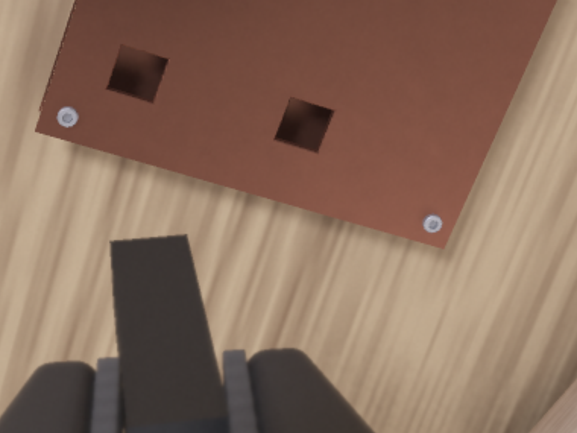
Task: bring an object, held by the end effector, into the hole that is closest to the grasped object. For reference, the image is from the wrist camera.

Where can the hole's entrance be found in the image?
(137, 74)
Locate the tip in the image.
(150, 271)
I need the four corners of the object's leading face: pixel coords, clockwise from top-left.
(109, 240), (187, 234), (189, 300), (113, 308)
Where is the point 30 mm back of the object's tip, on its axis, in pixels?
(173, 418)
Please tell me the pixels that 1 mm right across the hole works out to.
4.8
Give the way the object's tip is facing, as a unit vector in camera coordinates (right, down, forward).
[-0.17, -0.33, 0.93]
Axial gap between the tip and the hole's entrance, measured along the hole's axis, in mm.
87.0 mm
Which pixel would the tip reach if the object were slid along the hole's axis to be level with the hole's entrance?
(137, 64)
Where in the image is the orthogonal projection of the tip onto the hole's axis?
(150, 286)
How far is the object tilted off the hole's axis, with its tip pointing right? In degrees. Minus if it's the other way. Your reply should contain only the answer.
-2.8
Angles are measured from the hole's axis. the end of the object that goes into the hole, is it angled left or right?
left
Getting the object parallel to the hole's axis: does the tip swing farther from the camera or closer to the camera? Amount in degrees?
Farther, 1.3°
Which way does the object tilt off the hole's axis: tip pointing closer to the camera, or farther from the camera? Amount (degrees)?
Closer, 1.3°
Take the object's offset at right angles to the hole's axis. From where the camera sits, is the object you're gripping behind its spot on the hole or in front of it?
In front
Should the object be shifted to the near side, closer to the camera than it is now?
No
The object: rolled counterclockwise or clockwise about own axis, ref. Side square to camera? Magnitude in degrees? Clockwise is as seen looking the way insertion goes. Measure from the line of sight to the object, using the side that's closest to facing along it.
Clockwise, 5.6°
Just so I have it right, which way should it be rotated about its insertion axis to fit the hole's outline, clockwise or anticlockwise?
Clockwise
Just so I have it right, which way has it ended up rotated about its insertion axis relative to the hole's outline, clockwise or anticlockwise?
Anticlockwise
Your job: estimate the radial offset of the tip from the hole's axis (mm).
2.2 mm
